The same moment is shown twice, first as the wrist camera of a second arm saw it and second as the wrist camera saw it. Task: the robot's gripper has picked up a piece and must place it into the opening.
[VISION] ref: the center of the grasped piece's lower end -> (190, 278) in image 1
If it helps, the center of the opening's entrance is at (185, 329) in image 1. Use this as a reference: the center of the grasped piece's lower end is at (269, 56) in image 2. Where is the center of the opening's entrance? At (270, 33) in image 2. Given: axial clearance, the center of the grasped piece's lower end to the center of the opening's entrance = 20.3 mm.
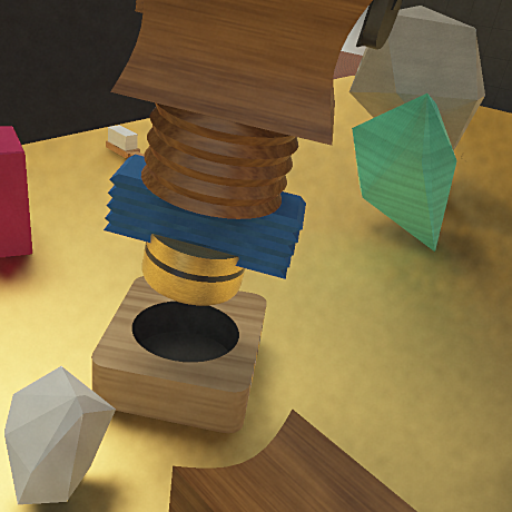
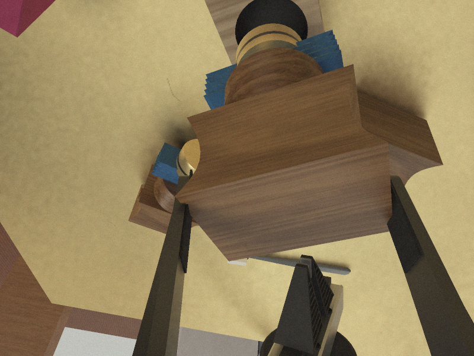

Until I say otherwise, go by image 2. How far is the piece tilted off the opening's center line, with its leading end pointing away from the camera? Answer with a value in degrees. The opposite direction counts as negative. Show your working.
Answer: Leading end at (269, 56)
50 mm back along its center line: (279, 125)
If it were straight, that would be at (263, 129)
The difference has a component of 4.0 px closer to the camera
At about 2.06 px/mm, that's 4.0 / 2.06 = 1.9 mm
Its back end leans asin(1.9 / 50) = 2° that way, so its leading end points farther from the camera
So: 2
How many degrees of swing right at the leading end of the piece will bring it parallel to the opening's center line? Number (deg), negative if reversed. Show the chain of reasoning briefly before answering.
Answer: Leading end at (269, 56)
50 mm back along its center line: (279, 125)
If it were straight, that would be at (263, 129)
The difference has a component of 15.1 px right
At about 2.72 px/mm, that's 15.1 / 2.72 = 5.6 mm
Its back end leans asin(5.6 / 50) = 6° that way, so its leading end points left
So: 6
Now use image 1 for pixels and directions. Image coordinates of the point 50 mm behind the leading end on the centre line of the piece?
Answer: (226, 121)
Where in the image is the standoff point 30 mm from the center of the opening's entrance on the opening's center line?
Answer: (192, 249)
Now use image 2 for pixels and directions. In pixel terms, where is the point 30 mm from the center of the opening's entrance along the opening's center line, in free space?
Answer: (268, 66)
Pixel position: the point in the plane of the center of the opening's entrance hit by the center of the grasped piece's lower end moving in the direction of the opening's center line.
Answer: (271, 34)
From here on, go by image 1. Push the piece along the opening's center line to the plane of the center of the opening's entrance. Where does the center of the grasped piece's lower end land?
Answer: (185, 330)
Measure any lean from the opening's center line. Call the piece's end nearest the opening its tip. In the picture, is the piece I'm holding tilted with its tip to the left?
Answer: Yes
